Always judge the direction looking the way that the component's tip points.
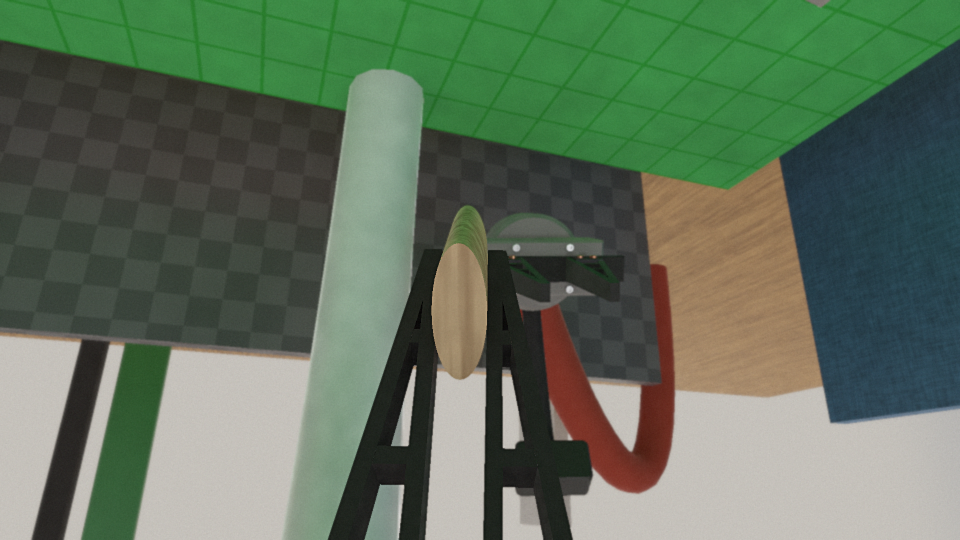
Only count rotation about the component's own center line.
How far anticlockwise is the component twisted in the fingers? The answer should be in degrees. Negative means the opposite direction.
+1
